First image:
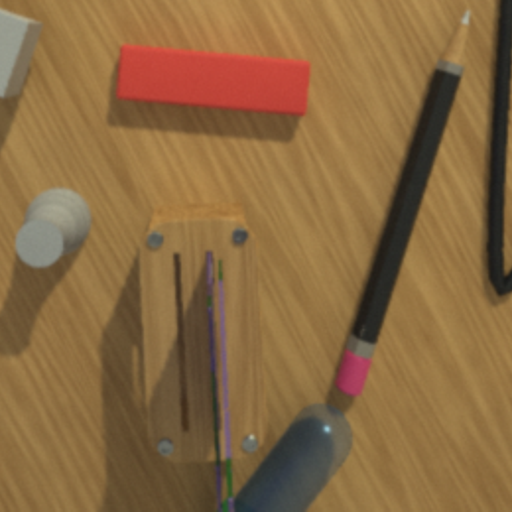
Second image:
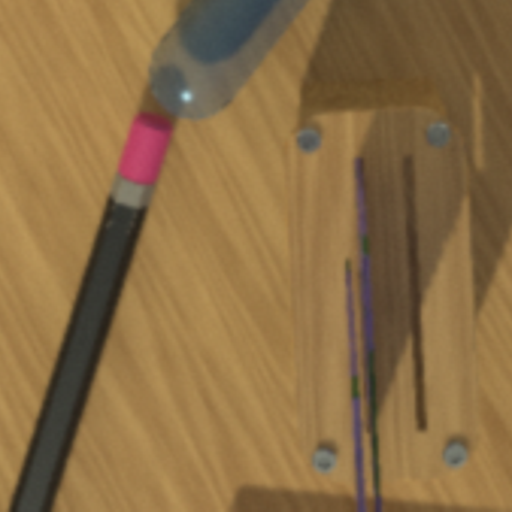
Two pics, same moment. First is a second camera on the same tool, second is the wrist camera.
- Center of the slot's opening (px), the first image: (181,342)
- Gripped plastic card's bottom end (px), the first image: (224,353)
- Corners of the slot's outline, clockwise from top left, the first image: (173,253), (180,253), (189,431), (181,431)
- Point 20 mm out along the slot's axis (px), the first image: (178,368)
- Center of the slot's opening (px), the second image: (414,293)
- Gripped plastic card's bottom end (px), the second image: (355,421)
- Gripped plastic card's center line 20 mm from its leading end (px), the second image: (357,460)
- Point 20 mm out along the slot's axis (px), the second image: (422,336)
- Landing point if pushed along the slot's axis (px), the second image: (351,338)
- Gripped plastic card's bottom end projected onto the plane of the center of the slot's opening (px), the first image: (222,312)
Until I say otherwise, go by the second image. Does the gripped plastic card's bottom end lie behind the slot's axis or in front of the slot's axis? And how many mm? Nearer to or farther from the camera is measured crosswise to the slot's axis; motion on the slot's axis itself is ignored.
7.8 mm behind
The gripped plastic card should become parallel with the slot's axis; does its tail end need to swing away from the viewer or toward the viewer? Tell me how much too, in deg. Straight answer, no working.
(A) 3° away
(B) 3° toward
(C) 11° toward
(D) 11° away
D
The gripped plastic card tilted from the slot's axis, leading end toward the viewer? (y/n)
No
